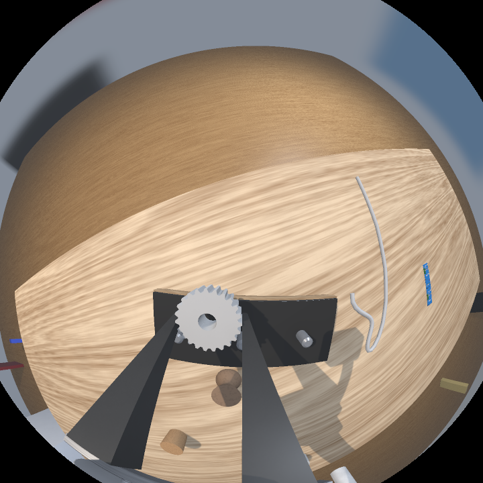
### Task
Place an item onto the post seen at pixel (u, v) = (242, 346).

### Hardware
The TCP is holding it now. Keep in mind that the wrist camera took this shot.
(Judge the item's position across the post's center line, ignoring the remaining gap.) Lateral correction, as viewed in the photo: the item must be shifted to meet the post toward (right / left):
Right

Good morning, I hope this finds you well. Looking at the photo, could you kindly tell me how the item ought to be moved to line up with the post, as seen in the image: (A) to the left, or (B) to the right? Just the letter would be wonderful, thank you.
B

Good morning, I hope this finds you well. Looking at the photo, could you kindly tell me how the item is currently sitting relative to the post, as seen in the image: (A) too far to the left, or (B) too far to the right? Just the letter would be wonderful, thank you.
A

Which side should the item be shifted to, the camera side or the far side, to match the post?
The far side, 26 mm.

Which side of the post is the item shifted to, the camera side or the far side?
The camera side, 26 mm.
